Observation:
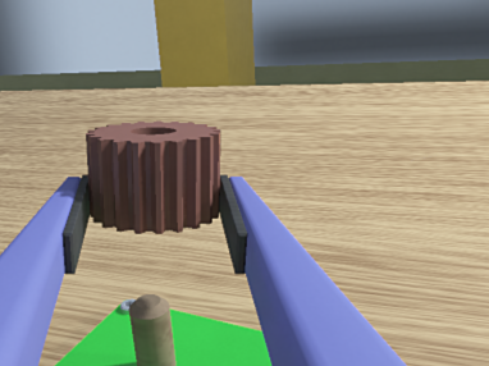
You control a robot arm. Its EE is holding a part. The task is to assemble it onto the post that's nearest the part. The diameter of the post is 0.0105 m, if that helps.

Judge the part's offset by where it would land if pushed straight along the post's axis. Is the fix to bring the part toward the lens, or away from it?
Toward the lens, 2.0 mm.
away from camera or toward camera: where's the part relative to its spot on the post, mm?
away from camera, 2.0 mm
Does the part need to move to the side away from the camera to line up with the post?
No
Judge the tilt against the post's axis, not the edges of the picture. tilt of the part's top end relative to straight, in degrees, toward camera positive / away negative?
-6°
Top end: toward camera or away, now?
away
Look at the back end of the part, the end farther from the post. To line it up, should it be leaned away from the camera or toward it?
Toward it
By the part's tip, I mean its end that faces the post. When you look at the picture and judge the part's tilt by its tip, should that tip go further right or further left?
The tip should go further right.
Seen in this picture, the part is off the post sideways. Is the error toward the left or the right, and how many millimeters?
Toward the right, 4.3 mm
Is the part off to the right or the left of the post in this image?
The right
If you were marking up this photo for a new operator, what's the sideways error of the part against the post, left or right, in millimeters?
Right, 4.3 mm
